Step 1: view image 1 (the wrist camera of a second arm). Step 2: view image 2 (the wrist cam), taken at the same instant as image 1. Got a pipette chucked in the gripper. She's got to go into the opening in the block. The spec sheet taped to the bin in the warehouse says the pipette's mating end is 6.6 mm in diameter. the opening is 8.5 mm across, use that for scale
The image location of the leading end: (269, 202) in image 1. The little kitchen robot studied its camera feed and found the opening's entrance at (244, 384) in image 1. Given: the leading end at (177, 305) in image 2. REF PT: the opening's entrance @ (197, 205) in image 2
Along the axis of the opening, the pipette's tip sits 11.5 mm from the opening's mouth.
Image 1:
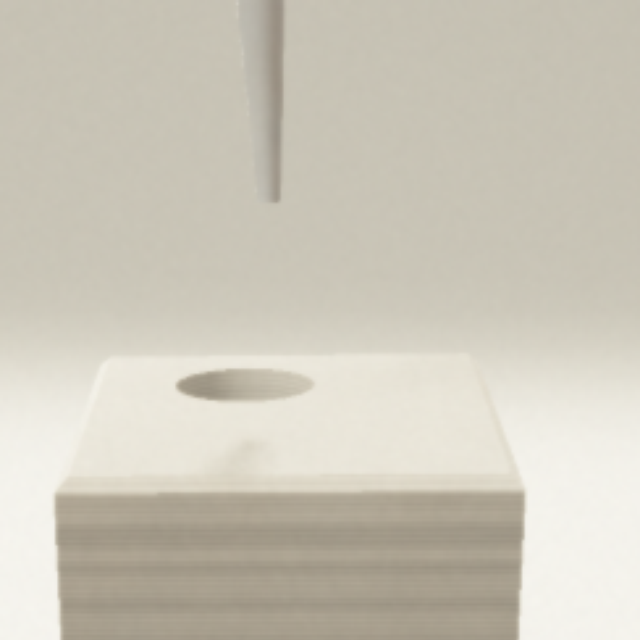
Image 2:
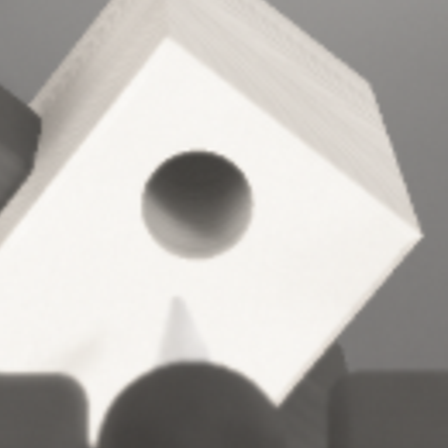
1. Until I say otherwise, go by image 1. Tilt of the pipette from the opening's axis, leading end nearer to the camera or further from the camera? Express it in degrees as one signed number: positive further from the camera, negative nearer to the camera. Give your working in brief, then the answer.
Leading end at (269, 202)
10 mm back along its center line: (261, 13)
If it were straight, that would be at (268, 13)
The difference has a component of 1.1 px further from the camera
At about 1.3 px/mm, that's 1.1 / 1.3 = 0.8 mm
Its back end leans asin(0.8 / 10) = 5° that way, so its leading end points nearer to the camera
Answer: -5

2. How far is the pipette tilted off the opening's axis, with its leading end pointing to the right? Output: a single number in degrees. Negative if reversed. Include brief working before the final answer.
Leading end at (269, 202)
10 mm back along its center line: (261, 13)
If it were straight, that would be at (268, 13)
The difference has a component of 7.5 px to the left
At about 18.24 px/mm, that's 7.5 / 18.24 = 0.4 mm
Its back end leans asin(0.4 / 10) = 2° that way, so its leading end points to the right
Answer: +2

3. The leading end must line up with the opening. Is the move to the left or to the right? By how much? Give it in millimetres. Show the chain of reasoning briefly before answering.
Leading end at (269, 202), opening at (244, 384)
Gap along the axis ≈ 11.5 mm
Pushed straight in, it lands at (269, 402)
Its miss has a component of 24.9 px to the right
Scale that way ≈ 16.65 px/mm
Offset = 24.9 / 16.65 = 1.5 mm
Answer: Left, 1.5 mm

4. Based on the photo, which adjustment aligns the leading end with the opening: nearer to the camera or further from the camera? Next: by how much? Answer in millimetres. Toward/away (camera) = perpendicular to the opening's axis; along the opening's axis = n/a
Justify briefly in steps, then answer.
Image 1: leading end at (269, 202), opening at (244, 384)
Image 2: leading end at (177, 305), opening at (197, 205)
Let g be the gap along the axis, d the offset away from image 1's camera, and s the offset to the right in image 1
s ≈ 1.5 mm
In image 1 it looks 10.1 mm out along the axis: 0.97 g + 0.24 d = 10.1
In image 2 it looks 7.0 mm out along the axis: 0.24 g - 0.75 d + 0.62 s = 7.0
Solving: g = 11.5 mm, d = -4.4 mm
Answer: Further, 4.4 mm
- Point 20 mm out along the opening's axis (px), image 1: (242, 37)
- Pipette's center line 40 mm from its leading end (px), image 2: (190, 440)
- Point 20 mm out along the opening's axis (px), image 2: (199, 277)
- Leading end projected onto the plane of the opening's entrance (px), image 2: (177, 262)
